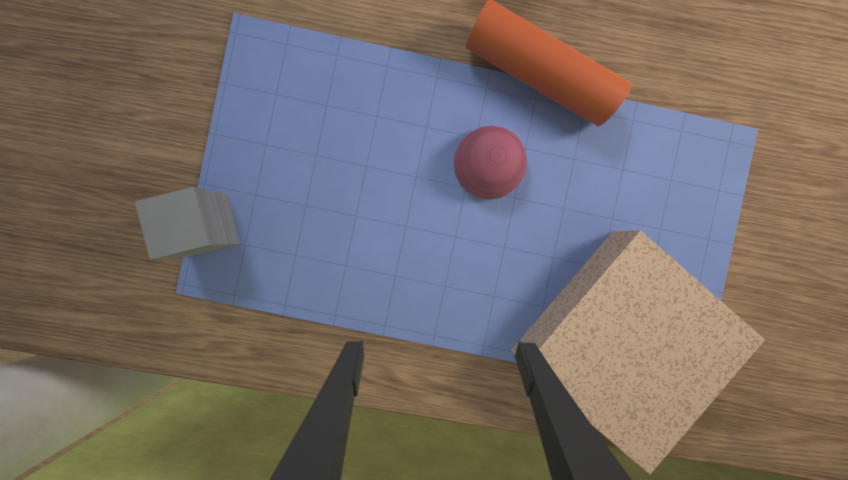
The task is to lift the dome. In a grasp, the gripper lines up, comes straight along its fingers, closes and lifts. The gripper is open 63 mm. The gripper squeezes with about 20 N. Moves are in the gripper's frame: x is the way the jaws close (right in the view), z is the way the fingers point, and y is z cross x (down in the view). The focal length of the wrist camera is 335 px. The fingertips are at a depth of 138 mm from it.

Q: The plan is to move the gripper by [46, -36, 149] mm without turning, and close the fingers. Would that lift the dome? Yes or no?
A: Yes

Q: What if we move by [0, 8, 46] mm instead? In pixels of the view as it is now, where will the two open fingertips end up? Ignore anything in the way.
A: [377, 292] and [493, 293]

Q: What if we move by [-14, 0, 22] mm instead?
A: [341, 311] and [475, 312]
